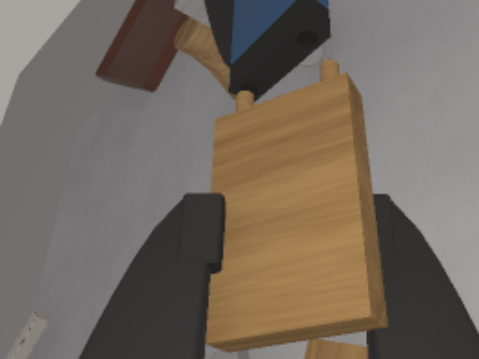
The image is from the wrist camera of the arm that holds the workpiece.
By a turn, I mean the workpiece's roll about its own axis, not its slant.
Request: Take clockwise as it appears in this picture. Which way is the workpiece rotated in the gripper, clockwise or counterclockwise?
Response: Counterclockwise

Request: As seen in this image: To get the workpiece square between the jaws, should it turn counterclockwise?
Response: No

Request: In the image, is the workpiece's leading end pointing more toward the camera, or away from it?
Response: Away
